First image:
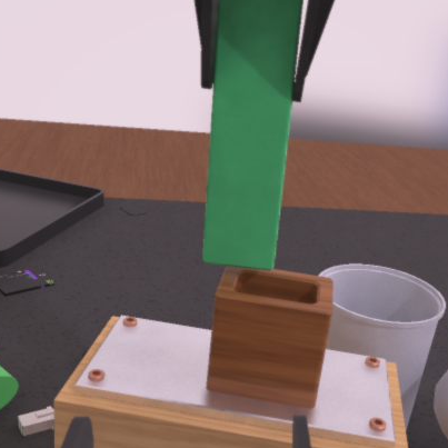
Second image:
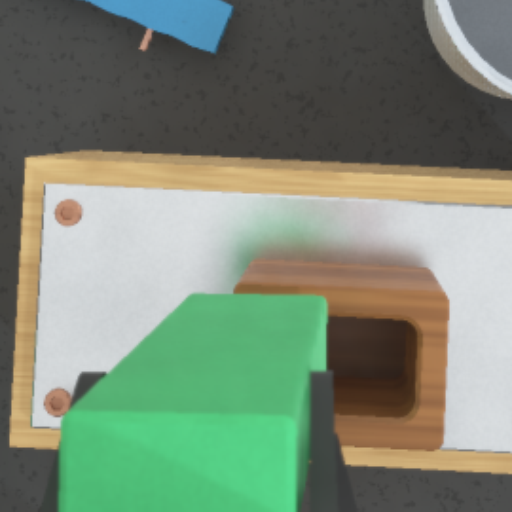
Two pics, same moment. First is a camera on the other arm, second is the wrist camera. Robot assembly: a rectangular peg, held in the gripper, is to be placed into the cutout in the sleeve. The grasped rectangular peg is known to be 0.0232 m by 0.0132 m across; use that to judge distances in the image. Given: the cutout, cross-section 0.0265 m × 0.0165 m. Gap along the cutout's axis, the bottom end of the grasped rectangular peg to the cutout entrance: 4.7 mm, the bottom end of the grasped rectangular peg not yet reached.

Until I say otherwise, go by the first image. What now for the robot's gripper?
Turn the rectangular peg 2° clockwise, as seen from its tail end. Move the rectangular peg 13.3 mm right and 6.4 mm closer to the camera. Then slide it straight in.
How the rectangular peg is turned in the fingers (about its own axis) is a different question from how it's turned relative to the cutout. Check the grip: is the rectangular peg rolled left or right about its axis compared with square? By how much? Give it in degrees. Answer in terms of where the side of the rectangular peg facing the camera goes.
left, 1°
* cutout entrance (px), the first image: (277, 286)
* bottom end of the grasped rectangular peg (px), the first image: (239, 259)
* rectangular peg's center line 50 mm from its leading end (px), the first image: (252, 108)
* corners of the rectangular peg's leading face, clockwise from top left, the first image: (210, 249), (272, 256), (270, 270), (204, 262)
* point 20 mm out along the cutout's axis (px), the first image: (285, 229)
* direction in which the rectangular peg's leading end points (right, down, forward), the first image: [-0.08, 0.91, 0.40]
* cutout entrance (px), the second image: (337, 366)
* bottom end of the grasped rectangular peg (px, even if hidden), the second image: (256, 333)
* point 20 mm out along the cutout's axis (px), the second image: (337, 391)
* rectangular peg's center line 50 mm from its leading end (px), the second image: (220, 400)
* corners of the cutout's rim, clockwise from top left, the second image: (261, 313), (418, 321), (414, 419), (257, 411)
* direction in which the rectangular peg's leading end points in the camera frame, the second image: [0.05, 0.05, 1.00]
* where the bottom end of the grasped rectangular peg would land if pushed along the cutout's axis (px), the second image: (258, 329)
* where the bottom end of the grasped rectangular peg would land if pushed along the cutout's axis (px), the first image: (237, 272)
